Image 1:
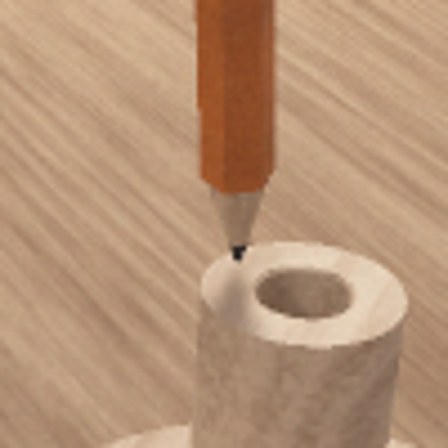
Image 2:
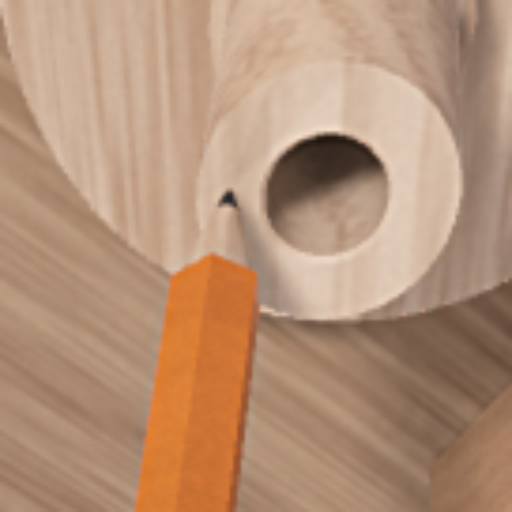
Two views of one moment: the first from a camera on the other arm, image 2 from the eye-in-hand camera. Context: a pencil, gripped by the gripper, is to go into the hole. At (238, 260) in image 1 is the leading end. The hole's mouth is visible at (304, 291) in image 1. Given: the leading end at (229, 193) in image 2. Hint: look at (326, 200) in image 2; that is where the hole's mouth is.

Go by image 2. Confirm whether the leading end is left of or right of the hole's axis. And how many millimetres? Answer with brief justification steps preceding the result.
Leading end at (229, 193), hole at (326, 200)
Gap along the axis ≈ 1.2 mm
Pushed straight in, it lands at (230, 186)
Its miss has a component of 97.0 px left
Scale that way ≈ 10.2 px/mm
Offset = 97.0 / 10.2 = 9.5 mm
=> 9.5 mm left
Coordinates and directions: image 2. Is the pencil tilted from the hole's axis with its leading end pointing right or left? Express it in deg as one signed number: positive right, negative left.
0
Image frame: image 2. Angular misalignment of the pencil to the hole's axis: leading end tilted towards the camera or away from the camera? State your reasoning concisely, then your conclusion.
If it were straight, the pencil would be seen about 29° from end-on
It's seen about 39° from end-on
Its back end leans 39 - 29 = 10° away from the camera, so its leading end points towards the camera
=> Towards
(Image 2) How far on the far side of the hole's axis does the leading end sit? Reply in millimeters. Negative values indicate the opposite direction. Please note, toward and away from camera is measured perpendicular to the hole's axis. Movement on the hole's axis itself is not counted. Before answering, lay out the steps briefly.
Image 2: leading end at (229, 193), hole at (326, 200)
Image 1: leading end at (238, 260), hole at (304, 291)
Let g be the gap along the axis, d the offset away from image 2's camera, and s the offset to the right in image 2
s ≈ -9.5 mm
In image 2 it looks -0.5 mm out along the axis: 0.48 g + 0.88 d + 0.06 s = -0.5
In image 1 it looks 3.0 mm out along the axis: 0.87 g - 0.46 d - 0.18 s = 3.0
Solving: g = 1.2 mm, d = -0.6 mm
=> -0.6
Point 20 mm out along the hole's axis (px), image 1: (319, 146)
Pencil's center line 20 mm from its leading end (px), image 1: (236, 128)
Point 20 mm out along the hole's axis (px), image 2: (316, 319)
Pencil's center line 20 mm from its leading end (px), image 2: (208, 346)
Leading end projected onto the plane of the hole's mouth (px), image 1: (237, 269)
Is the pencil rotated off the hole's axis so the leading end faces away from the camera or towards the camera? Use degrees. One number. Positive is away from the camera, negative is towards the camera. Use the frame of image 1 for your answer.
10
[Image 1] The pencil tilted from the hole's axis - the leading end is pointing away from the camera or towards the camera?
Away
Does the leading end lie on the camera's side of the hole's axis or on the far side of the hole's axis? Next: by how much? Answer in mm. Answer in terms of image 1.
4.2 mm to the far side
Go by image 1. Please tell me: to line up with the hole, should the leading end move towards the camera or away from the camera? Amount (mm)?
4.2 mm towards
